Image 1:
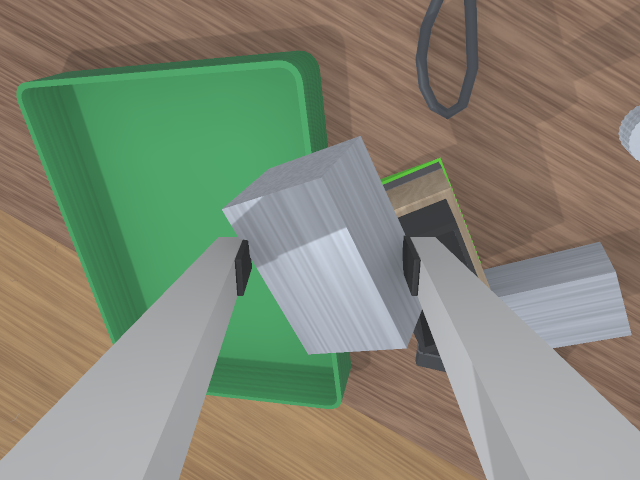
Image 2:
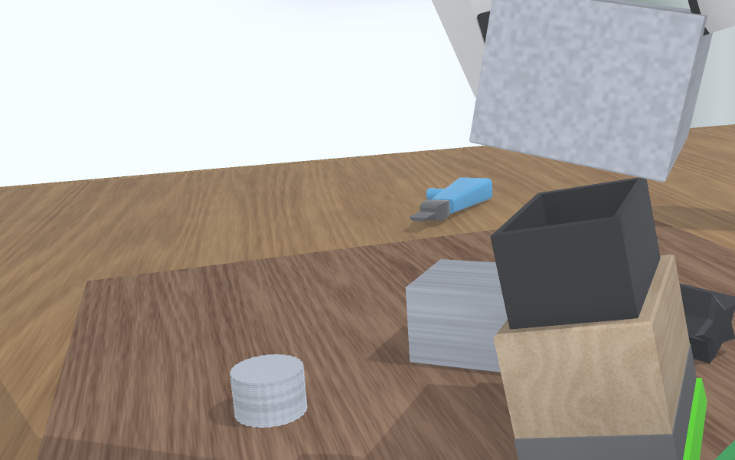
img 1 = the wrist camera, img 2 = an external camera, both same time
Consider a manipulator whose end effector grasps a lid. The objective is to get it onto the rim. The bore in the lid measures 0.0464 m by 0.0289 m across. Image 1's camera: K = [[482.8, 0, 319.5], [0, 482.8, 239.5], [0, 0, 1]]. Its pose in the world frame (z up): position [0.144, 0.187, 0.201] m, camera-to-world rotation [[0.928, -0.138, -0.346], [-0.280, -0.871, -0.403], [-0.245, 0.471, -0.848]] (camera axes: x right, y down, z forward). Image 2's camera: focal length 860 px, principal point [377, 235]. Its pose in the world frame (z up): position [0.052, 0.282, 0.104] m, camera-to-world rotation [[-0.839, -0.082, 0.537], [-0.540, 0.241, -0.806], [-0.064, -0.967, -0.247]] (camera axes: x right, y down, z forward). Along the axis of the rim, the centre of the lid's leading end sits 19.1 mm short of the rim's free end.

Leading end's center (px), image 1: [349, 228]
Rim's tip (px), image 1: [438, 292]
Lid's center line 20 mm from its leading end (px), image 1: [321, 268]
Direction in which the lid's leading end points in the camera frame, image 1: [0.41, -0.53, 0.74]
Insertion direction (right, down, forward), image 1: [0.09, -0.41, 0.91]
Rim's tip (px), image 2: [573, 204]
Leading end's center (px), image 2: [589, 140]
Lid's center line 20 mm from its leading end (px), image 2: [612, 27]
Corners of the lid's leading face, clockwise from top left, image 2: [468, 142], [536, 109], [687, 138], [664, 183]
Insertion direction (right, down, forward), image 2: [0.22, 0.96, 0.17]
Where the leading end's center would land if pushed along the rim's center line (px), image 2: [608, 241]
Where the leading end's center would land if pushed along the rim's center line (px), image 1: [351, 205]
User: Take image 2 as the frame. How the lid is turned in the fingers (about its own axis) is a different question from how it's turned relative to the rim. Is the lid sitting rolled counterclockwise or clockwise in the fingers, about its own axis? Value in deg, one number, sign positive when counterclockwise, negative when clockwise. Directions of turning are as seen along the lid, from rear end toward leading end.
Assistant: 29
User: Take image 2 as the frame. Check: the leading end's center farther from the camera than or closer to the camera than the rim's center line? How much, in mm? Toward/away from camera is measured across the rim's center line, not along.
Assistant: Closer, 43.2 mm
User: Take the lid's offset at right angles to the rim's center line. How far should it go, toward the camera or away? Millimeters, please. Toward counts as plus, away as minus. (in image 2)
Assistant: -43.2 mm
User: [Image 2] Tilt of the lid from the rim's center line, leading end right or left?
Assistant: Left
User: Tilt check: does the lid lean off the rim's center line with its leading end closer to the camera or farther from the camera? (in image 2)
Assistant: Farther
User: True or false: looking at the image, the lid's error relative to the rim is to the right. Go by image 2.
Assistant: True
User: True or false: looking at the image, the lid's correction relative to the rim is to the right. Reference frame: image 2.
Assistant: False
